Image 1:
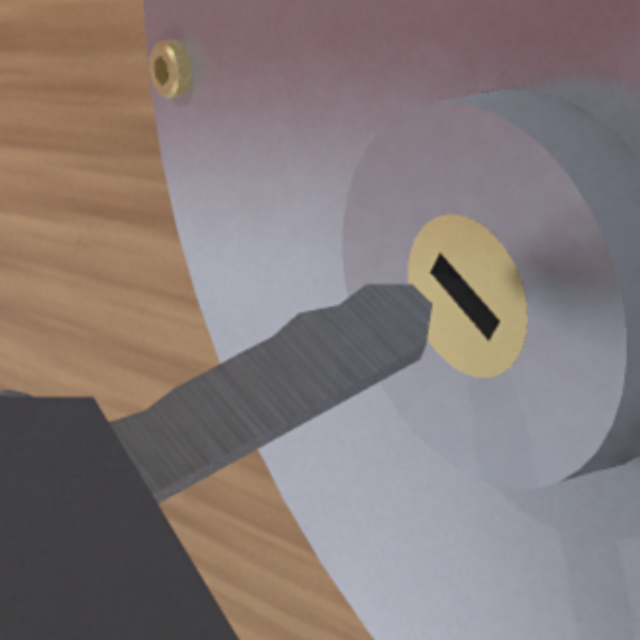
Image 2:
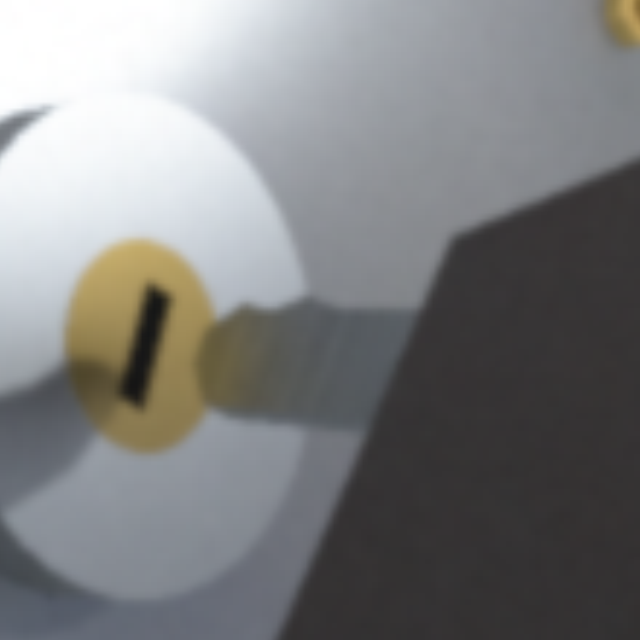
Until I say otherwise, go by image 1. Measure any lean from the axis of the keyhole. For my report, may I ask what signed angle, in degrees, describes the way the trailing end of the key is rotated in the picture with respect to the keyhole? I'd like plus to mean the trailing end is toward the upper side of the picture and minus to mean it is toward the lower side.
-13°

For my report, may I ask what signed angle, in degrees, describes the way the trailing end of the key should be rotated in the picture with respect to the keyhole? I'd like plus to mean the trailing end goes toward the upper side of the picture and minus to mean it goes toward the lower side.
+13°

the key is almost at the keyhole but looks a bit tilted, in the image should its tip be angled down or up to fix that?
its tip should be angled down.

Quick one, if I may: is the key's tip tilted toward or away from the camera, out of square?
Toward

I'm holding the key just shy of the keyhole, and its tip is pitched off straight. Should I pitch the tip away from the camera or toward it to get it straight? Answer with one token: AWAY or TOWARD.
AWAY

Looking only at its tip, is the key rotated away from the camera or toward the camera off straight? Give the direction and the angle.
Toward the camera, 3°

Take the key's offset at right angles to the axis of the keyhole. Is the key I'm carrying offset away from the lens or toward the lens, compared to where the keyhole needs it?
It's offset toward the lens.

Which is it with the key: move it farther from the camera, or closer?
Move it farther from the camera, 1.1 mm.
